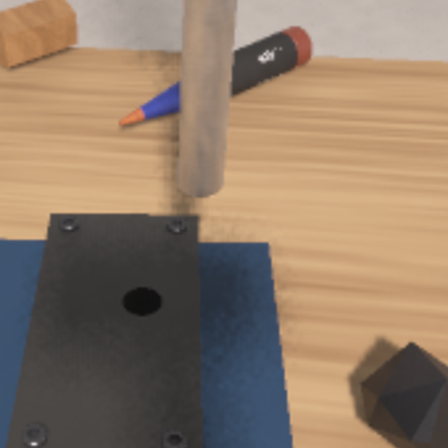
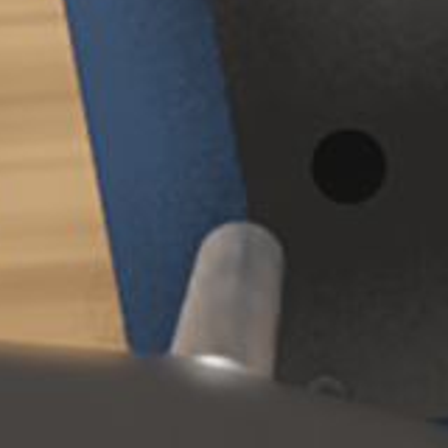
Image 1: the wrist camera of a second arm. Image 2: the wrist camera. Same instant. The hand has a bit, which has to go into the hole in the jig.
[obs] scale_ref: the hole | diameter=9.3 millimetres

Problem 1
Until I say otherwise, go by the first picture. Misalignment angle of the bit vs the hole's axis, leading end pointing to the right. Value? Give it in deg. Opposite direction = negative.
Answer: 0

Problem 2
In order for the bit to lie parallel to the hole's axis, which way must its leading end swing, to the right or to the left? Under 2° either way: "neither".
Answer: neither

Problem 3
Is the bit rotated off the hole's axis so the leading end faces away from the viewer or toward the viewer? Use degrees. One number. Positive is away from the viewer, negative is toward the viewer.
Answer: 0

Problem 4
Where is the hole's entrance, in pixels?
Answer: [142, 301]

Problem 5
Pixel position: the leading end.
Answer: [200, 186]

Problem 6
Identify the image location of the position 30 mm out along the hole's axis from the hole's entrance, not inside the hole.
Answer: [141, 197]

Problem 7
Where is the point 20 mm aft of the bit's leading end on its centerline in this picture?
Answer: [204, 99]

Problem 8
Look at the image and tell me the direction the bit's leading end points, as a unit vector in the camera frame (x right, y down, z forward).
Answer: [0.07, 0.73, 0.68]

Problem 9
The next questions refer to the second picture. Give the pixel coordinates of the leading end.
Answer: [241, 263]

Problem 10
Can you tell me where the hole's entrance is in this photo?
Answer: [349, 166]

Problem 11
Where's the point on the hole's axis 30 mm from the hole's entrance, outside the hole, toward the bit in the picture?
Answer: [351, 226]

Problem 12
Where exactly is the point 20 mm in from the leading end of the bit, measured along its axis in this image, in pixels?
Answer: [230, 319]

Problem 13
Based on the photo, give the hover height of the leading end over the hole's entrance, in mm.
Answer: 32

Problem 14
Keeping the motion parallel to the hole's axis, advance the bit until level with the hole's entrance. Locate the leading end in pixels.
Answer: [254, 193]

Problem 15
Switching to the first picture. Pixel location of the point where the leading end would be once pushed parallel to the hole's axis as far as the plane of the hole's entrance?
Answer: [194, 299]

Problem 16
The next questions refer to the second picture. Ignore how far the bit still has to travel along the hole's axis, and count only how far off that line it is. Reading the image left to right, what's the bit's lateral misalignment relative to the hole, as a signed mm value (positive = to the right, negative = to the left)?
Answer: -12 mm

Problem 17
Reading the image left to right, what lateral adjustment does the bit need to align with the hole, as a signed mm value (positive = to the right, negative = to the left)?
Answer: +12 mm

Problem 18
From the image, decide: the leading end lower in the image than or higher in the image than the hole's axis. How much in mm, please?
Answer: 3 mm lower
